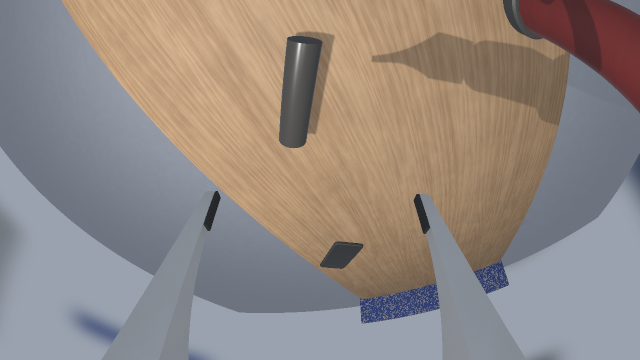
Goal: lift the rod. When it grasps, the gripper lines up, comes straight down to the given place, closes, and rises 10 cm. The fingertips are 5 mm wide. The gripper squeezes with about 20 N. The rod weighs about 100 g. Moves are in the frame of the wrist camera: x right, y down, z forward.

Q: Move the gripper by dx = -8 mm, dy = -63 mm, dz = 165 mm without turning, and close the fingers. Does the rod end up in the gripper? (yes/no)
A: yes

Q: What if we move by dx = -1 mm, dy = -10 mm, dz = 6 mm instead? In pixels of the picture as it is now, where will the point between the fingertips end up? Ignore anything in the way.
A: [315, 175]

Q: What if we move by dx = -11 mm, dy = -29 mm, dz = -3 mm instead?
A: [293, 135]

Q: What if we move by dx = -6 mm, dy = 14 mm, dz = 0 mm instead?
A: [305, 225]

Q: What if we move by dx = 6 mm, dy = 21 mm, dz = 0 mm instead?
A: [330, 240]
